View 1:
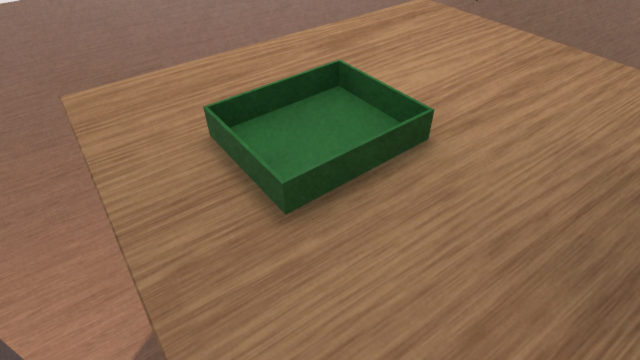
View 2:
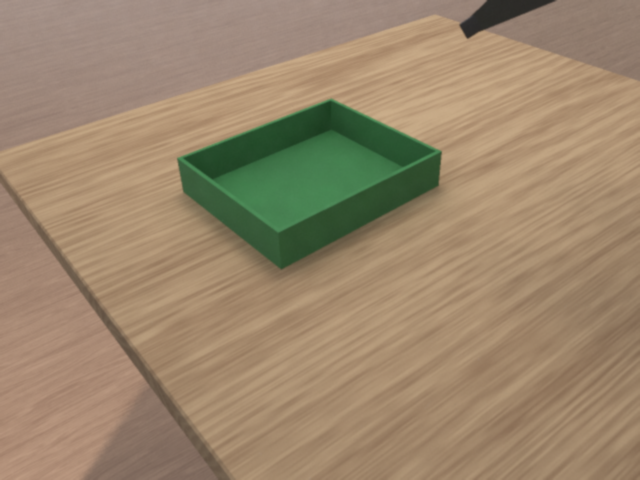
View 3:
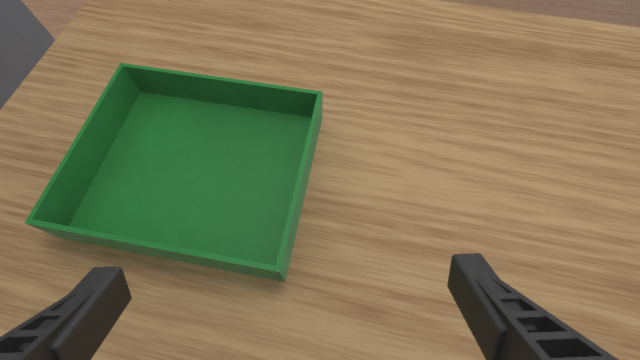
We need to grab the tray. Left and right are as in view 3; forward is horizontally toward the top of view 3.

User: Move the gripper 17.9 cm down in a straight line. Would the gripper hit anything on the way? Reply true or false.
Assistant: true
